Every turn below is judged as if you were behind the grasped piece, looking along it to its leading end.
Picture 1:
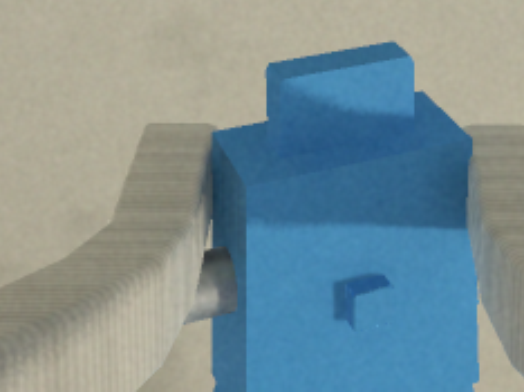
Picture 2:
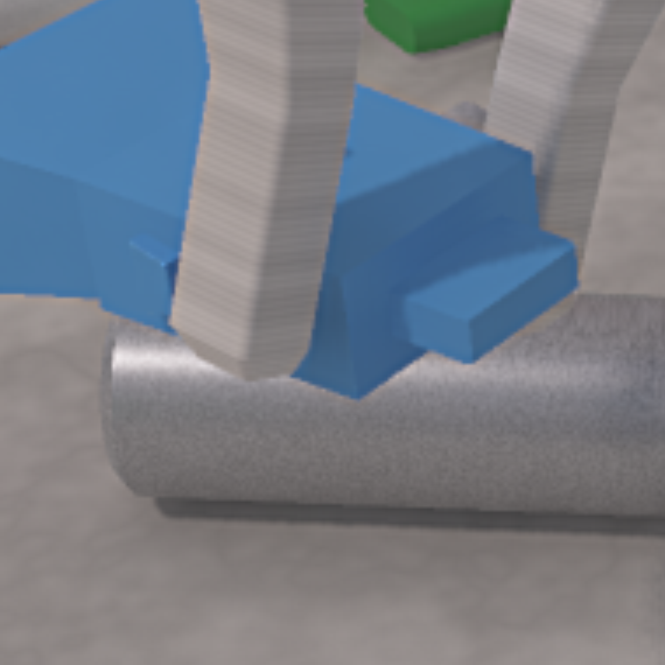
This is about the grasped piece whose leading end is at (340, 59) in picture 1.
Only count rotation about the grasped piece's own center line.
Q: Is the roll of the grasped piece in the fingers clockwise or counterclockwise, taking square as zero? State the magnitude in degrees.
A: clockwise, 22 degrees

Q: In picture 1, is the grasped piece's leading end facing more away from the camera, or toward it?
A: toward
